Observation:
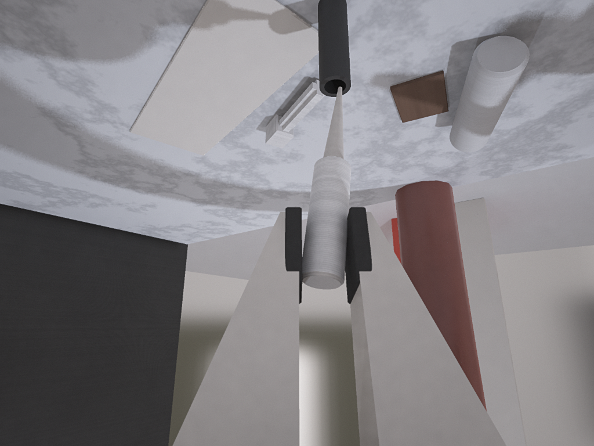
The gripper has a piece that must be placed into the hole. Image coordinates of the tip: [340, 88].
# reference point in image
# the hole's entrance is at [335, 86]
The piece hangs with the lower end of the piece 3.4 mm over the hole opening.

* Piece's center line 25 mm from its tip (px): [336, 129]
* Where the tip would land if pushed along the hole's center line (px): [339, 81]
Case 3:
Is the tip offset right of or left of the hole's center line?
Right
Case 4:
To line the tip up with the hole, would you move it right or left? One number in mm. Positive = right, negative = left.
-2.2
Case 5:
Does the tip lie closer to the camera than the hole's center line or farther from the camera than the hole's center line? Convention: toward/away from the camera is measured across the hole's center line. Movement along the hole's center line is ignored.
Closer
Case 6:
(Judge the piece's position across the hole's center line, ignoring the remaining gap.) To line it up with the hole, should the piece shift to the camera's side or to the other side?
the other side
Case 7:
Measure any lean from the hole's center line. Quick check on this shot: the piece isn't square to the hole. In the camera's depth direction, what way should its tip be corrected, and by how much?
Toward the camera, 13.7°
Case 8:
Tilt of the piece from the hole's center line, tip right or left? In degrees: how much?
5.3° right
